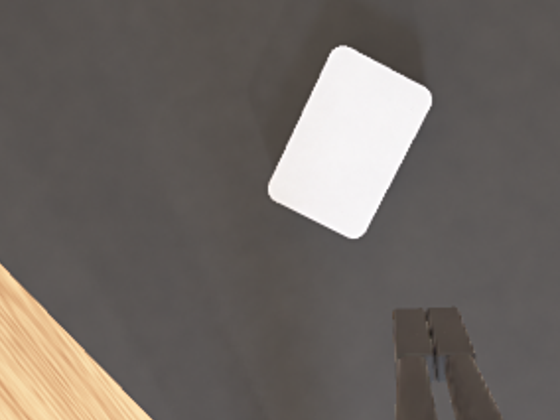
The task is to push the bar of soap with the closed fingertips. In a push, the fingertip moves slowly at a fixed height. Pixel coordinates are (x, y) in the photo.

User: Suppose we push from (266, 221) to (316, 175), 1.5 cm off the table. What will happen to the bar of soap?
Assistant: It slides along with almost no turn.
